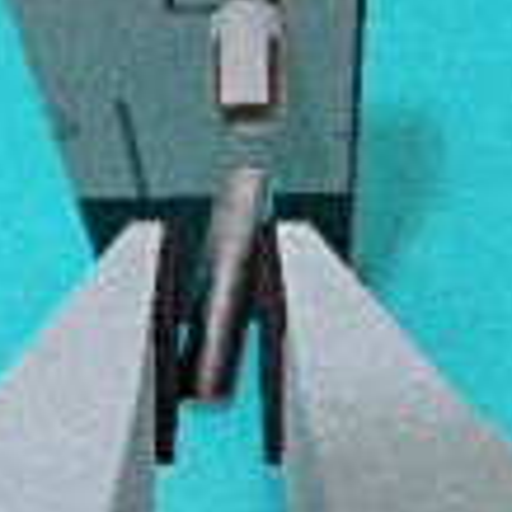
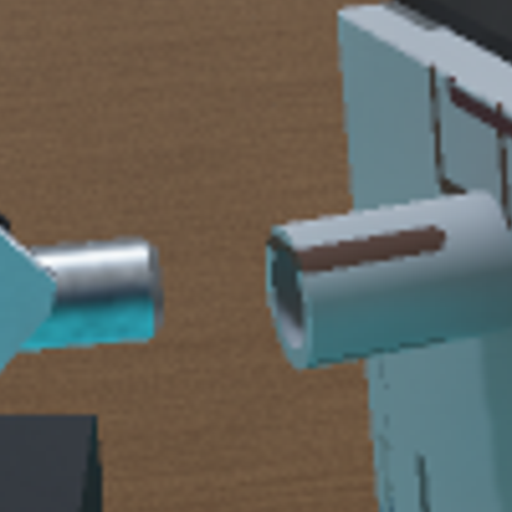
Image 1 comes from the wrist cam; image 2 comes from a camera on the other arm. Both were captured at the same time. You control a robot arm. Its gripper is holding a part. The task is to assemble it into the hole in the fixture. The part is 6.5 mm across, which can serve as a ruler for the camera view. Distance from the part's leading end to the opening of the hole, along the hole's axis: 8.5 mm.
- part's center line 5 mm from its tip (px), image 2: (81, 293)
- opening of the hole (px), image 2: (288, 298)
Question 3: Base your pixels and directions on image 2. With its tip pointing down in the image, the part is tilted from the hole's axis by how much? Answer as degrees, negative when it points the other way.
+5
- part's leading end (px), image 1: (248, 174)
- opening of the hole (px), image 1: (248, 120)
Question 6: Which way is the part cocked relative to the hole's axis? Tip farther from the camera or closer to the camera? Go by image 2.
closer
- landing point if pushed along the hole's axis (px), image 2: (285, 264)
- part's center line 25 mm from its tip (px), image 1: (208, 372)
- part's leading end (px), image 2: (159, 286)
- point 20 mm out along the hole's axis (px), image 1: (249, 272)
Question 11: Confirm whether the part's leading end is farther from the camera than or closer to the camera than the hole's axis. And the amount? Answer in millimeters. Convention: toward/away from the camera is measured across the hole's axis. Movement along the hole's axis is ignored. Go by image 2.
closer, 0.8 mm
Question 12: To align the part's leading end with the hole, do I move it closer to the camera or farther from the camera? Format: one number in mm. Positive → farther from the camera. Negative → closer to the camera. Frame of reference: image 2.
+0.8
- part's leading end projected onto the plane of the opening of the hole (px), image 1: (248, 110)
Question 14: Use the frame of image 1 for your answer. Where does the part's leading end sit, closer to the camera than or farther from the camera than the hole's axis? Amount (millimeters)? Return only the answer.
closer, 2.3 mm
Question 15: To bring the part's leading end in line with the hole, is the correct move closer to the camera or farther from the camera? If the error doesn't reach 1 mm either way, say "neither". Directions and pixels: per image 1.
farther
